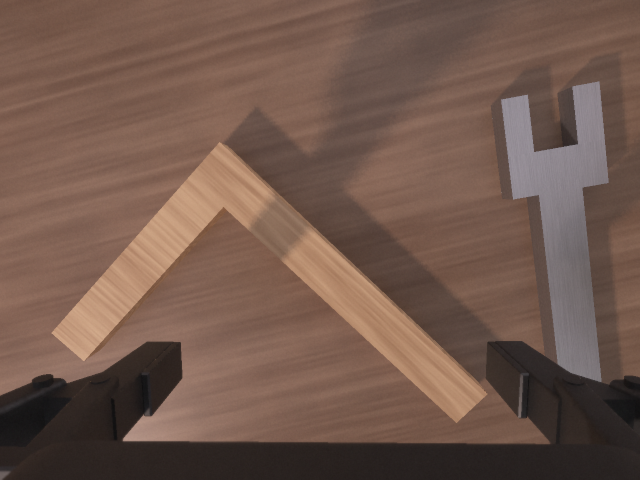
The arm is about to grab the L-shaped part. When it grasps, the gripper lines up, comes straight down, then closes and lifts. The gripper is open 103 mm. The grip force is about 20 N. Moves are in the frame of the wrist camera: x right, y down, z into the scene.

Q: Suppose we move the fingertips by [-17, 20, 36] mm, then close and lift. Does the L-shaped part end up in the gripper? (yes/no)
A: no
